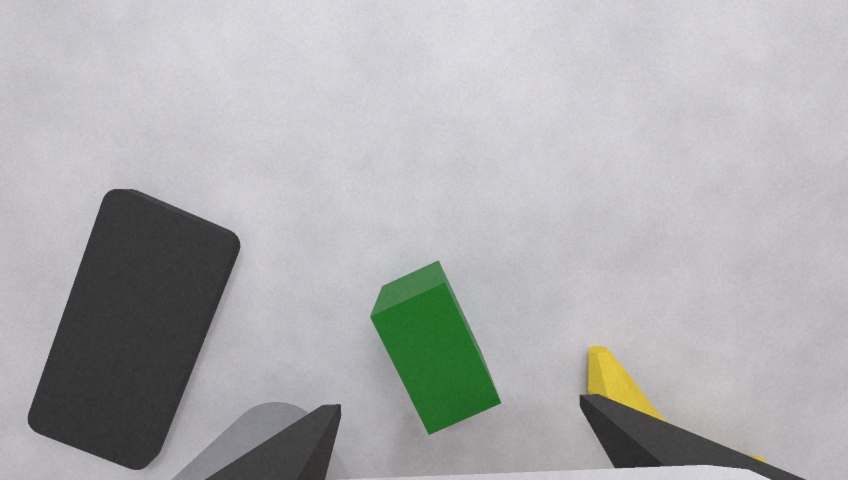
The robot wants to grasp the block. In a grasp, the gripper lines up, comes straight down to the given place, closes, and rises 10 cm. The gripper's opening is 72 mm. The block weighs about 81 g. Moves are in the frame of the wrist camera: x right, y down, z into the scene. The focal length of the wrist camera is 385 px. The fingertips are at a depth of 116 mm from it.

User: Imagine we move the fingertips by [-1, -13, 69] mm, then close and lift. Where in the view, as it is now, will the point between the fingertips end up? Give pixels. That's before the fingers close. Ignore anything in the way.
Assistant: [445, 316]

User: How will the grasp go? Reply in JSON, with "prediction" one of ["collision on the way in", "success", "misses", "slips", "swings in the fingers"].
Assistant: {"prediction": "success"}

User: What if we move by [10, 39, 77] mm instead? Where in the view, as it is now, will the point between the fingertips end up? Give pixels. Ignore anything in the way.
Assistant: [465, 416]

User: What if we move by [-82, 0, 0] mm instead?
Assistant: [189, 404]
